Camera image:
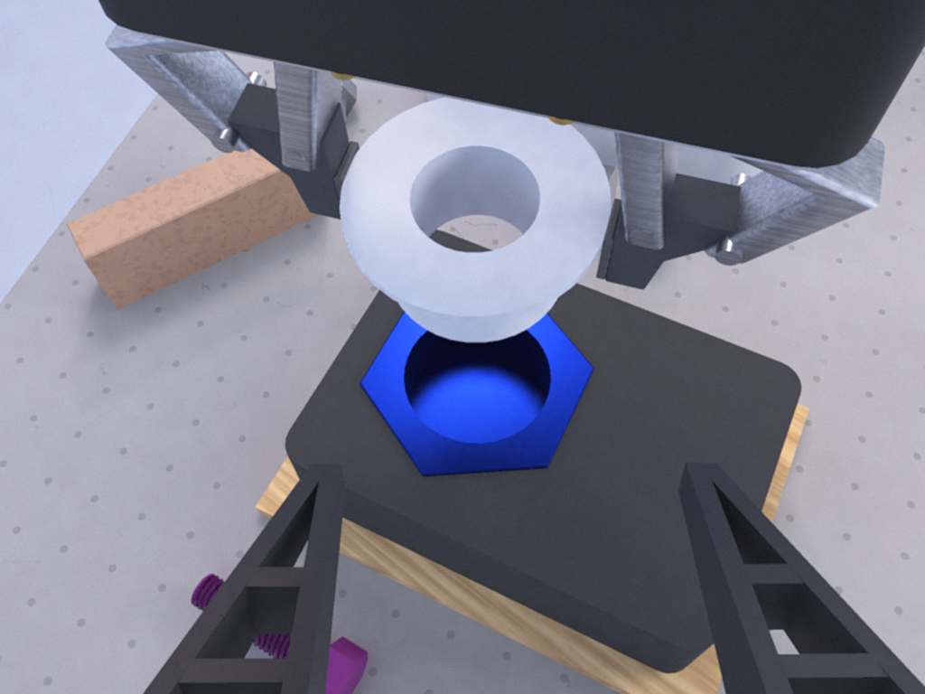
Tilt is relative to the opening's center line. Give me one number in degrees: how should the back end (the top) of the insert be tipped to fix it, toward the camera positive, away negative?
-3°
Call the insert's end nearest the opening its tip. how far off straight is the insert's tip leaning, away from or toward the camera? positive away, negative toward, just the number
+3°
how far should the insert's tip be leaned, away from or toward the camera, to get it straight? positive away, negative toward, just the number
-3°
